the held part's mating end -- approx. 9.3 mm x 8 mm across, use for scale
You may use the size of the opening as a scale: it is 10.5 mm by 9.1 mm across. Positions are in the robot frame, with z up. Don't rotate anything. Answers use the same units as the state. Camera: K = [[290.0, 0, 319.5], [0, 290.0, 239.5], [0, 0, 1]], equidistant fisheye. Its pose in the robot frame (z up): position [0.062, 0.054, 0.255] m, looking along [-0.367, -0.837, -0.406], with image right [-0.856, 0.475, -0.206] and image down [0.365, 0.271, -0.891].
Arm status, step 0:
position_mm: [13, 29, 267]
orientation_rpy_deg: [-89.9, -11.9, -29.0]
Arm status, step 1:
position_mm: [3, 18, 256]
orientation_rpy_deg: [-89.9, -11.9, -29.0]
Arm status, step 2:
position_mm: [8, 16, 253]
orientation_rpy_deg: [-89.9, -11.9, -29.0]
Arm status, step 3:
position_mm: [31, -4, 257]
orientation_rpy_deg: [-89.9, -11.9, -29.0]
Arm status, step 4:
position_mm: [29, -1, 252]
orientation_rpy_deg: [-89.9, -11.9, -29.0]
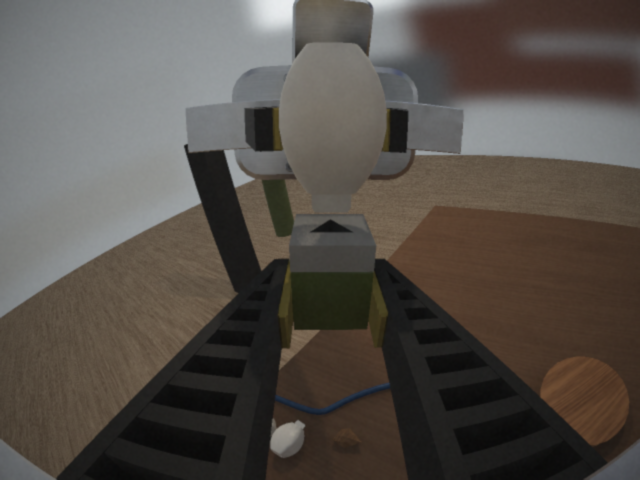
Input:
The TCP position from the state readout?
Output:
[29, -1, 252]
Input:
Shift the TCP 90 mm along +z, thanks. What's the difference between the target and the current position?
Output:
[0, 0, 90]
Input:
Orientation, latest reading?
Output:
[-89.9, -11.9, -29.0]
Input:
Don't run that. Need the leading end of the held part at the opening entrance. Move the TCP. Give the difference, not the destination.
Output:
[2, 2, -4]
